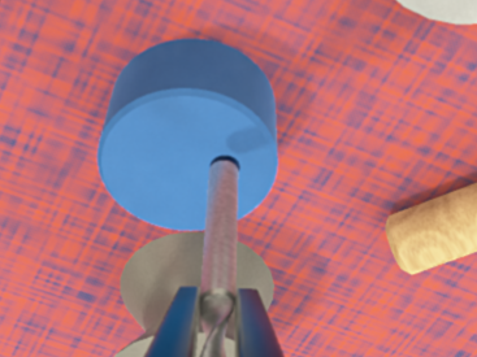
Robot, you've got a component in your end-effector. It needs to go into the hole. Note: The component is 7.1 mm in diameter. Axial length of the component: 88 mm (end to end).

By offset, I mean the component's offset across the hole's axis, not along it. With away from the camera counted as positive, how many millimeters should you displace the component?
6 mm
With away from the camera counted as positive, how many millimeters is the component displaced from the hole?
-6 mm
